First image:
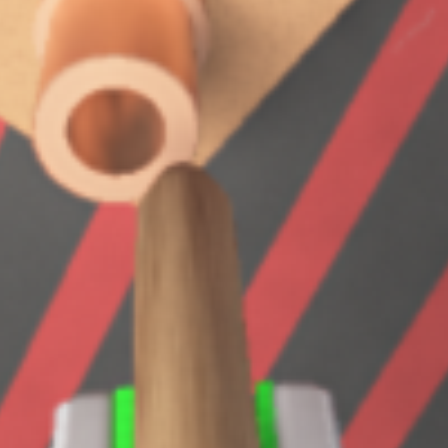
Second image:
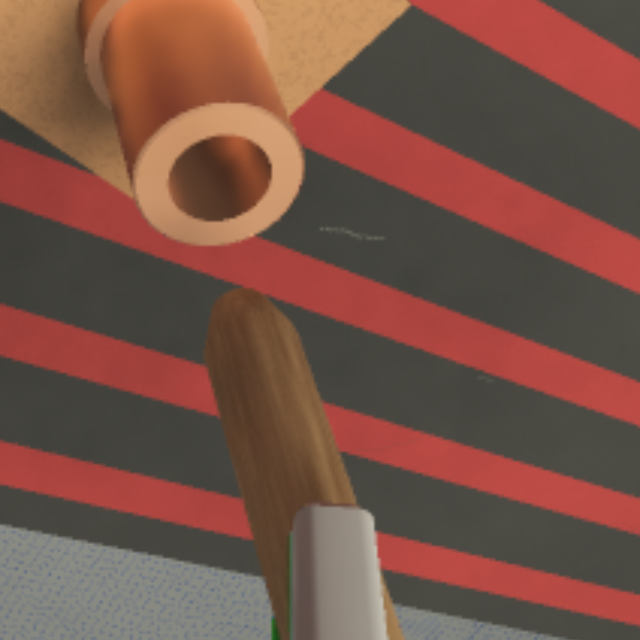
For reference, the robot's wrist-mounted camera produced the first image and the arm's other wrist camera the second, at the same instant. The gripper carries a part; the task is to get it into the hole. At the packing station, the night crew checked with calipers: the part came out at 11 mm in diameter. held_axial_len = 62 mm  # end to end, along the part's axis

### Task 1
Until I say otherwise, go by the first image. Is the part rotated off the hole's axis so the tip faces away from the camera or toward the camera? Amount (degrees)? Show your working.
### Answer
If it were straight, the part would be seen about 30° from end-on
It's seen about 30° from end-on
Its rear end leans 30 - 30 = 0°
Final answer: 0°

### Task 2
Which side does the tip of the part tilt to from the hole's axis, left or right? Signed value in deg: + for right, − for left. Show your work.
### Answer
Tip at (182, 186)
30 mm back along its center line: (191, 341)
If it were straight, that would be at (187, 341)
The difference has a component of 3.9 px right
At about 10.26 px/mm, that's 3.9 / 10.26 = 0.4 mm
Its rear end leans asin(0.4 / 30) = 1° that way, so its tip points left
Final answer: -1

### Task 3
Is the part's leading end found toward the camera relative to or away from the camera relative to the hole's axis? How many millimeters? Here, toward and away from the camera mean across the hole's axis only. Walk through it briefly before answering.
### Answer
The first image: tip at (182, 186), hole at (116, 132)
The second image: tip at (239, 309), hole at (220, 179)
Let g be the gap along the axis, d the offset away from the first image's camera, and s the offset to the right in the first image
s ≈ 8.2 mm
In the first image it looks 5.9 mm out along the axis: 0.47 g + 0.88 d - 0.04 s = 5.9
In the second image it looks 15.1 mm out along the axis: 0.61 g - 0.32 d + 0.72 s = 15.1
Solving: g = 14.7 mm, d = -0.8 mm
Final answer: toward, 0.8 mm

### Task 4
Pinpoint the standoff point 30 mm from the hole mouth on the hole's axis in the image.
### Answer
(108, 264)

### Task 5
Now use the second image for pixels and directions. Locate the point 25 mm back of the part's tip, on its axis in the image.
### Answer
(289, 469)

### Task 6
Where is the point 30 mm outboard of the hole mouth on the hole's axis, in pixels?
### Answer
(276, 346)

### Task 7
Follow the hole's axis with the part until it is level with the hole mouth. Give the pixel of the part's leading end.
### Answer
(215, 232)

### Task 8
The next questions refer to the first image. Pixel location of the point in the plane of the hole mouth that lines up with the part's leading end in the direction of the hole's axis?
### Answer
(181, 128)

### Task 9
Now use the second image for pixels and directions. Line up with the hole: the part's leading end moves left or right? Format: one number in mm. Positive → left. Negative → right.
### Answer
-2.6

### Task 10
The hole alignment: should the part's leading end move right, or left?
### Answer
right
